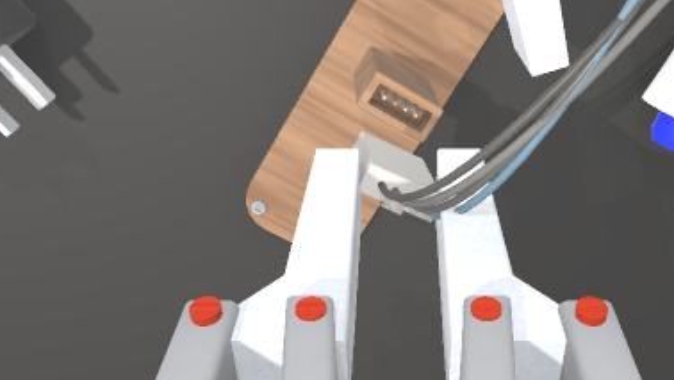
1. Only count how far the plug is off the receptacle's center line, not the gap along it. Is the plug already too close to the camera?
No
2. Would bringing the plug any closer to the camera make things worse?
No
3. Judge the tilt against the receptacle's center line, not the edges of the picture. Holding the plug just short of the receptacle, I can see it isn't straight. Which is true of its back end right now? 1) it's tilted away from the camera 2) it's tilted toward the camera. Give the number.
1
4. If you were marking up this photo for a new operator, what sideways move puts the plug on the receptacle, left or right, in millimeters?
Right, 6 mm
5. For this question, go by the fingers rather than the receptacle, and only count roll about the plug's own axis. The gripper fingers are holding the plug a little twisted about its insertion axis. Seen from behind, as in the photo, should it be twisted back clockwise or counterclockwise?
Counterclockwise
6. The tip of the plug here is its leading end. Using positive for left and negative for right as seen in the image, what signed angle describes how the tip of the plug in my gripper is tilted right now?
4°
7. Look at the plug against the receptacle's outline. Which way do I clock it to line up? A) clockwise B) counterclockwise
A
